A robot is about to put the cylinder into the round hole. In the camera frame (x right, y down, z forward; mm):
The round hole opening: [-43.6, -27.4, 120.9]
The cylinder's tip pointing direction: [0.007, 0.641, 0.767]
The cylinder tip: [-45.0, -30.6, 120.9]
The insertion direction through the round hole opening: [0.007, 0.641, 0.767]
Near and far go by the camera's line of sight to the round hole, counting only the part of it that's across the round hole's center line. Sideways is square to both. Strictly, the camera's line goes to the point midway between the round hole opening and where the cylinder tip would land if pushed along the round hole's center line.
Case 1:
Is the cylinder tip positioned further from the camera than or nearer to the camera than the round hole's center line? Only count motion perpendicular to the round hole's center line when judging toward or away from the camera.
further
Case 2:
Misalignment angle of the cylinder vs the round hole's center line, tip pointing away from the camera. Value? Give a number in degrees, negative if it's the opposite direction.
0
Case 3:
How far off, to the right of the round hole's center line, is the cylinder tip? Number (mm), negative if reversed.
-0.3
